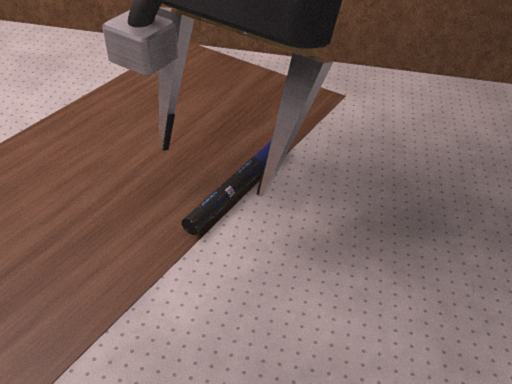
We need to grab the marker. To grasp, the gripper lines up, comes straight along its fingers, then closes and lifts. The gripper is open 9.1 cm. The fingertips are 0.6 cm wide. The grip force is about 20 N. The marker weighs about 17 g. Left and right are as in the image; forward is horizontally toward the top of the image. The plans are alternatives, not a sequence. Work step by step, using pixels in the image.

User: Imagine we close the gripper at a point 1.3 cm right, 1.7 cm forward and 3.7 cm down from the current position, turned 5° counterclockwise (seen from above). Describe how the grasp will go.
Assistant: Open fingertips: (182, 175) and (273, 211)
Their height above the table: 0.9 cm
Way in: clear.
The fingers overlap it by 0.9 cm from their tips.
Width at the pads: 1.5 cm
Once gripped, the pads press on it about 10° from head-on.
Weight: about 17 g
Center of mass: (238, 181)
The pads can hold that.
Answer: It's held firmly, and lifts cleanly.

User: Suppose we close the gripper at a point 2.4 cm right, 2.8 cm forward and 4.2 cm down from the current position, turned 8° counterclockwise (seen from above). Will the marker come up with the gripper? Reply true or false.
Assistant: Open fingertips: (195, 174) and (287, 205)
Their height above the table: 0.4 cm
Way in: clear.
The fingers overlap it by 1.4 cm from their tips.
Width at the pads: 1.6 cm
Once gripped, the pads press on it about 5° from head-on.
Weight: about 17 g
Center of mass: (238, 181)
The pads can hold that.
Answer: true

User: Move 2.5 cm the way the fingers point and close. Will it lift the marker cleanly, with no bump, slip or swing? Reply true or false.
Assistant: Open fingertips: (161, 177) and (250, 222)
Their height above the table: 2.3 cm
Way in: clear.
Between the pads: nothing. They close 0.6 cm short of it.
Answer: false

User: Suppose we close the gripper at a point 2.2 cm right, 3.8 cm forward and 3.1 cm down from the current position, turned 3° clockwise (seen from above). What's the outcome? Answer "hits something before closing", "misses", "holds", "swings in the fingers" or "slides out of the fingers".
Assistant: Open fingertips: (198, 153) and (280, 194)
Their height above the table: 1.5 cm
Way in: clear.
The fingers overlap it by 0.2 cm from their tips.
They meet a corner or a slope.
That's too steep for friction to hold.
Answer: slides out of the fingers
